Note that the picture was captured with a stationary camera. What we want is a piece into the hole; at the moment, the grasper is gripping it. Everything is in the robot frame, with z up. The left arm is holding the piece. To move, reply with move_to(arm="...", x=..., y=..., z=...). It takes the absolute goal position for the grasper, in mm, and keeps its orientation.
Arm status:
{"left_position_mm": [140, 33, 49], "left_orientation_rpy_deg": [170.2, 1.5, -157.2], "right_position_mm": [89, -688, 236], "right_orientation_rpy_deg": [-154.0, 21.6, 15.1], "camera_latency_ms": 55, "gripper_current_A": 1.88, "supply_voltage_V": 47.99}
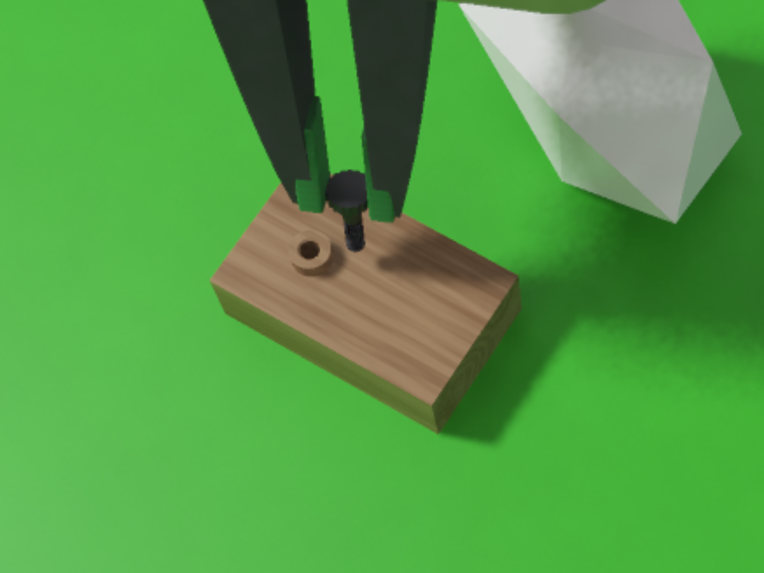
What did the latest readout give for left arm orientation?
[170.2, 1.5, -157.2]
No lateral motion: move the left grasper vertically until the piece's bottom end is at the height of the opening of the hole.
move_to(arm="left", x=140, y=33, z=45)
